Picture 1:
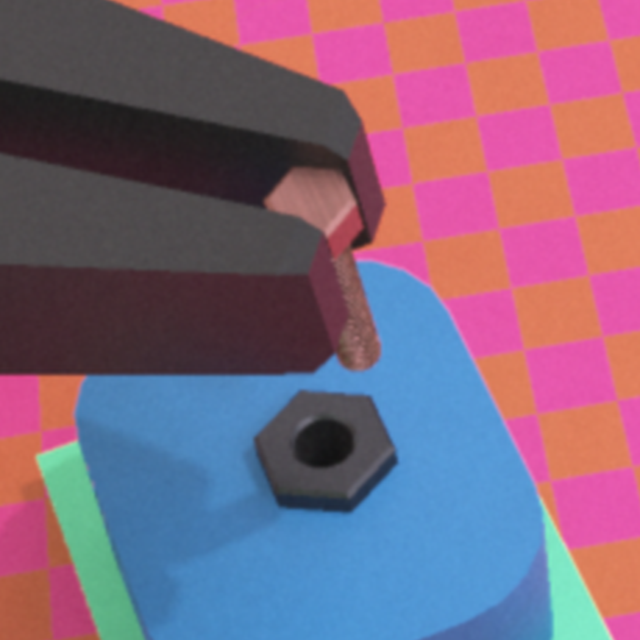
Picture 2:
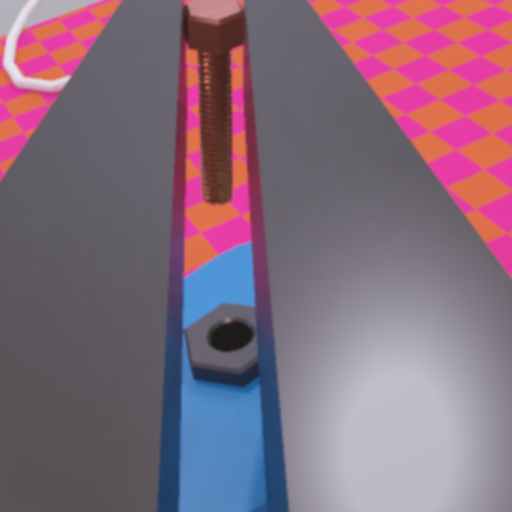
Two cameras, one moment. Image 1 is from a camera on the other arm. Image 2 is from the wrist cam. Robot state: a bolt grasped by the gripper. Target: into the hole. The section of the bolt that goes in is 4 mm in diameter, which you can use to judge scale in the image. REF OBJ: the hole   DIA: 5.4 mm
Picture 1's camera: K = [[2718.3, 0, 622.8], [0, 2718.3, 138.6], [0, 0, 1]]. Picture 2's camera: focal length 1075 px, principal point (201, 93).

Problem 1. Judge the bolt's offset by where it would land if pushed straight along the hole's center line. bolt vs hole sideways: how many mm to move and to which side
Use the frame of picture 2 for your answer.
2.1 mm, left

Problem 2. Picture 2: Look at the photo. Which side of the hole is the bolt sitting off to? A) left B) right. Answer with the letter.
B

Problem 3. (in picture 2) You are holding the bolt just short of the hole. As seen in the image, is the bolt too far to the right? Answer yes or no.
Yes

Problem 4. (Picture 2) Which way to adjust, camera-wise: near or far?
Near.

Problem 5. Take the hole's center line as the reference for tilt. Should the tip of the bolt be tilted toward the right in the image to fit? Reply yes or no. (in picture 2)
yes

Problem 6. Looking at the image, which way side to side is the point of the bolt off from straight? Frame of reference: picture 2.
Left

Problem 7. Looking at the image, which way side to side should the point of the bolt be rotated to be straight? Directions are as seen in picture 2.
Right
